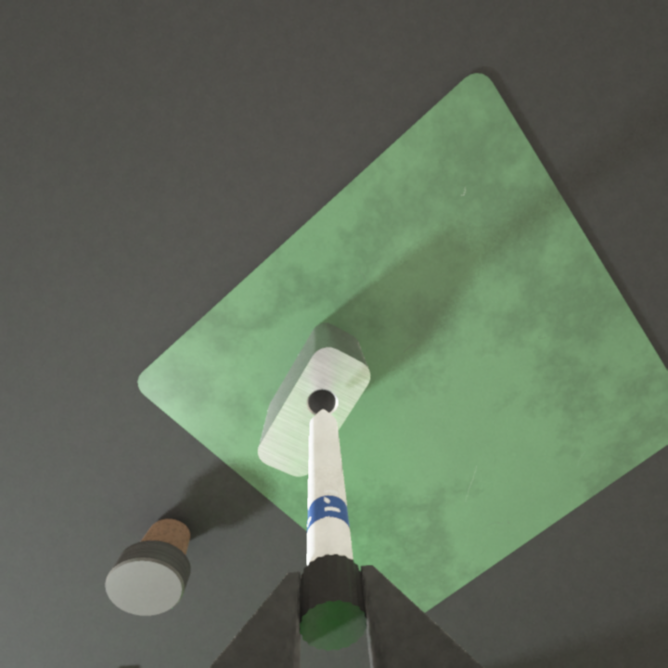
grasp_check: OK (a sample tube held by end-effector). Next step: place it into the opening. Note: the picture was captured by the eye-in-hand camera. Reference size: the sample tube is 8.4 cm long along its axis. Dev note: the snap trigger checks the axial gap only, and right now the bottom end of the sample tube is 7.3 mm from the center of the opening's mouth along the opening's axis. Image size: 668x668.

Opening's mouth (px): x=322, y=402
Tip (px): x=322, y=412
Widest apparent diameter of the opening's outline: 28 px
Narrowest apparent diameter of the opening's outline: 25 px
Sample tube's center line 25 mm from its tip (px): x=324, y=447
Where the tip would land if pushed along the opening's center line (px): x=322, y=404
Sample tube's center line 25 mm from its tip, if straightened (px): x=324, y=447
